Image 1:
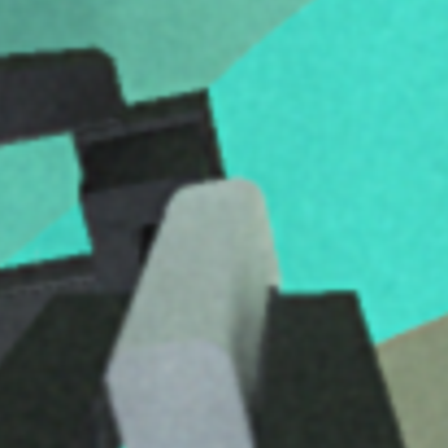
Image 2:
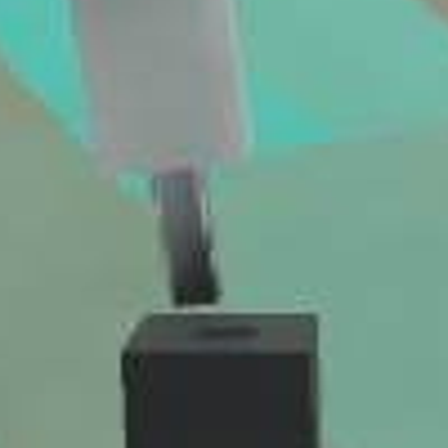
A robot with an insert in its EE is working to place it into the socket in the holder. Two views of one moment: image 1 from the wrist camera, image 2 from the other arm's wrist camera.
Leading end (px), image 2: (197, 300)
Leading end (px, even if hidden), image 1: (235, 205)
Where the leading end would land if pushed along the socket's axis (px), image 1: (235, 203)
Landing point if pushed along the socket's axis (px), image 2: (198, 306)
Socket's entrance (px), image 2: (223, 331)
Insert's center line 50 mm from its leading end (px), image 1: (190, 396)
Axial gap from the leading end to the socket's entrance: 0.5 mm
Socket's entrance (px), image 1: (153, 247)
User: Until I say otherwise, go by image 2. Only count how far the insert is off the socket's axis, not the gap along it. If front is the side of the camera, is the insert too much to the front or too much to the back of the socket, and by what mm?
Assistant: Too much to the back, 10.5 mm.
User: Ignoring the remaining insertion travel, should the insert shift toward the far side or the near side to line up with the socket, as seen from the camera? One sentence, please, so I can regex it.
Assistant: It should shift toward the near side.
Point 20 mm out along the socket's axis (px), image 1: (150, 332)
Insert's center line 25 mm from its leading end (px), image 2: (155, 37)
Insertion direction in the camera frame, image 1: [-0.13, -0.28, 0.95]
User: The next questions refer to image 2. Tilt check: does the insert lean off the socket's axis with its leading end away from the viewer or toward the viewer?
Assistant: Away
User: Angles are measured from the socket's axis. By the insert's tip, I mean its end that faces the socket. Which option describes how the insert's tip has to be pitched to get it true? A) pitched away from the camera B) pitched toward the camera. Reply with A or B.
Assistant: B
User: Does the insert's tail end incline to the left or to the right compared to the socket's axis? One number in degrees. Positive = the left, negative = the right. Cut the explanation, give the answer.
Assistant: 7
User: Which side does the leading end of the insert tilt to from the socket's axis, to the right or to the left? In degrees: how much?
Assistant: Right, 7 degrees
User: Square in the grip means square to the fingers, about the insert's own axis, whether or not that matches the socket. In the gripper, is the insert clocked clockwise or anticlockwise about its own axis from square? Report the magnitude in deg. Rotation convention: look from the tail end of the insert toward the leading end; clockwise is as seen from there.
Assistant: Anticlockwise, 10 degrees
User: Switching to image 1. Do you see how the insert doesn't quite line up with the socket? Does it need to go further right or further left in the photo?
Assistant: It needs to go further left.
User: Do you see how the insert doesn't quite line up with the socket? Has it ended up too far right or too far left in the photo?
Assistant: It's ended up too far right.
